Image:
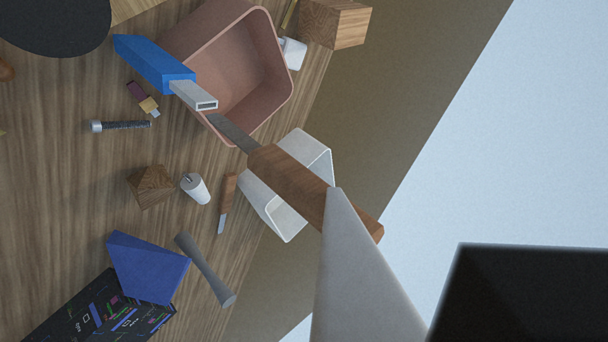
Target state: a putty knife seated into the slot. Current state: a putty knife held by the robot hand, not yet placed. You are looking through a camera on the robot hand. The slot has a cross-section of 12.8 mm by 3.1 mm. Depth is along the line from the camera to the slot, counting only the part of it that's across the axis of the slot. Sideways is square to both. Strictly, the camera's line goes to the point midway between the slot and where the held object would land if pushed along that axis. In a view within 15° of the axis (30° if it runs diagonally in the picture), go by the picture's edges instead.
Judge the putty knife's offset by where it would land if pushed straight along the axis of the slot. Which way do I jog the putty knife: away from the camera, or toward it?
toward
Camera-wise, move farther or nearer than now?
Nearer
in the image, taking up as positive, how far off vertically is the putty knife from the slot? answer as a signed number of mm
-3 mm
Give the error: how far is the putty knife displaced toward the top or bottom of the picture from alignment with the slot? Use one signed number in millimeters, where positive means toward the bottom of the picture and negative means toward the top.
+3 mm
